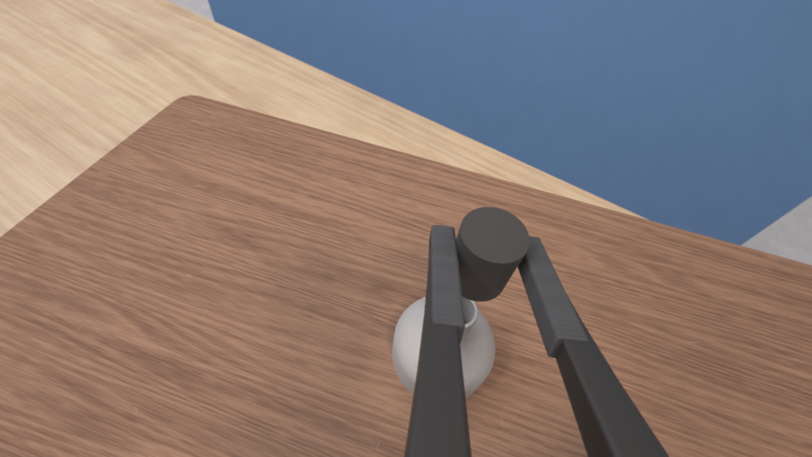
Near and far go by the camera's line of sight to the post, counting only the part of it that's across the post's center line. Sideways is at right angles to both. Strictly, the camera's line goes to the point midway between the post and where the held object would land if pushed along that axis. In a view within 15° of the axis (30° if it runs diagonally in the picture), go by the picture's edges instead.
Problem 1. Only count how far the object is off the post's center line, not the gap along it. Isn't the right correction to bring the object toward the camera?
No
